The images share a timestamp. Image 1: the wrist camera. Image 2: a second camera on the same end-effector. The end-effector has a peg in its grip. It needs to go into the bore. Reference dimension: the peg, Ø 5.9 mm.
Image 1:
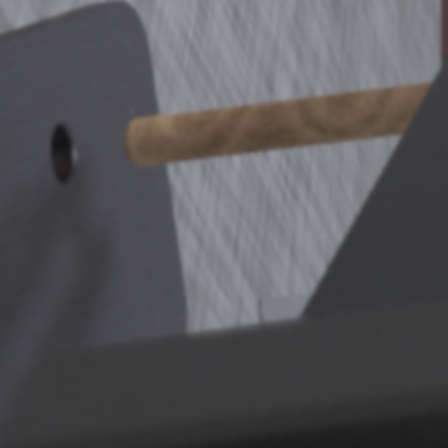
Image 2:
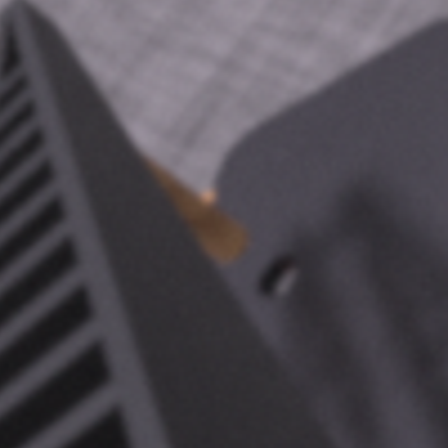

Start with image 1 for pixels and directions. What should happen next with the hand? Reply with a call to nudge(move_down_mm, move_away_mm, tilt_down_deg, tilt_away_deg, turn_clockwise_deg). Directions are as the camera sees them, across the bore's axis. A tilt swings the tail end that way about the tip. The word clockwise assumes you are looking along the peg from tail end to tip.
nudge(0.2, 0.1, 0, 0, 0)
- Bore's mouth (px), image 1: (63, 153)
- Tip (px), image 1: (130, 143)
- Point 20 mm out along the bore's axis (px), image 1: (220, 134)
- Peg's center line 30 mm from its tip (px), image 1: (369, 114)
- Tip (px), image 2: (237, 248)
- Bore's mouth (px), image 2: (276, 275)
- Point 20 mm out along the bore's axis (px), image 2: (185, 207)
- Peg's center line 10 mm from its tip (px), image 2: (190, 213)
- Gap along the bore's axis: 9 mm
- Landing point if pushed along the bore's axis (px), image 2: (275, 276)
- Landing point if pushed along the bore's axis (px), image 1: (63, 151)
